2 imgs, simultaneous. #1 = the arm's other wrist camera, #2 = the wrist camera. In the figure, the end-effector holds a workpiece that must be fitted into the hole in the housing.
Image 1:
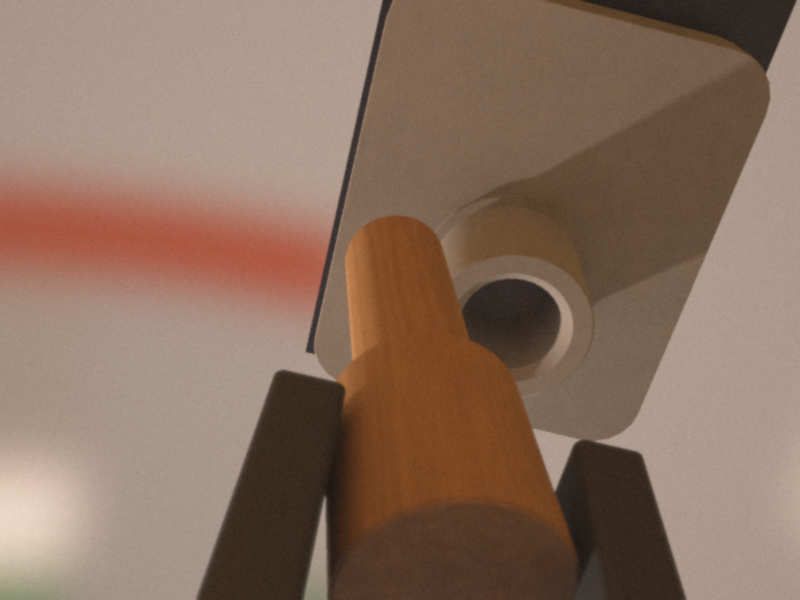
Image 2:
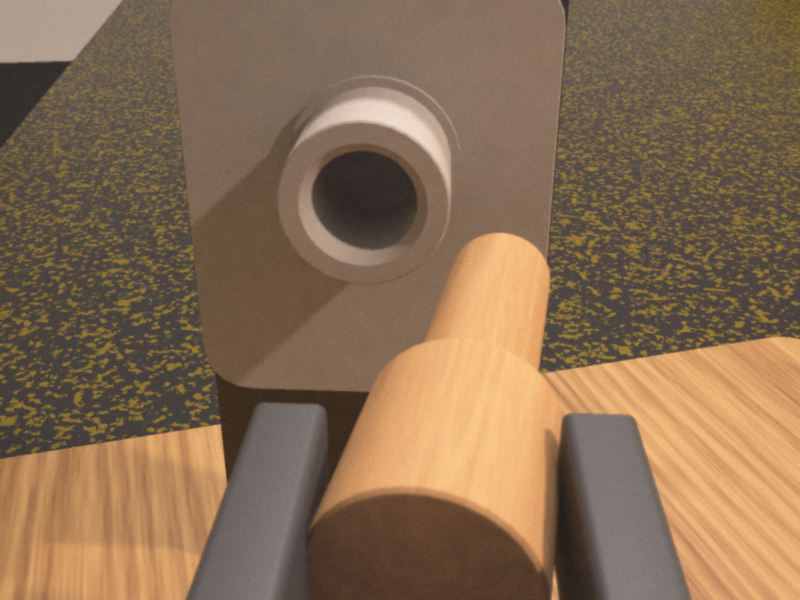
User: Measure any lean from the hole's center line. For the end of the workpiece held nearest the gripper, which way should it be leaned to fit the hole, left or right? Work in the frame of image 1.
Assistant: left
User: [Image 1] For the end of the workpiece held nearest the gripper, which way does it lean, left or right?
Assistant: right
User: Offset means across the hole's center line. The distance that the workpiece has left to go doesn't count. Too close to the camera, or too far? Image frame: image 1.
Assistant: Too close.
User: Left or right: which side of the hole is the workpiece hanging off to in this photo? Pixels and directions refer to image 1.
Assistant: left
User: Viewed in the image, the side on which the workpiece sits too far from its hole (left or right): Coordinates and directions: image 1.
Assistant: Left
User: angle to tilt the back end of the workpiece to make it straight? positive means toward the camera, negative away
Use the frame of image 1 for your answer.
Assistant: +2°
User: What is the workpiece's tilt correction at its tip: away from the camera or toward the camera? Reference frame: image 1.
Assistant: The tip needs 2° away from the camera.
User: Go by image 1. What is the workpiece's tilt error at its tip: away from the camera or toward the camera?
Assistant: The tip is off by 2° toward the camera.
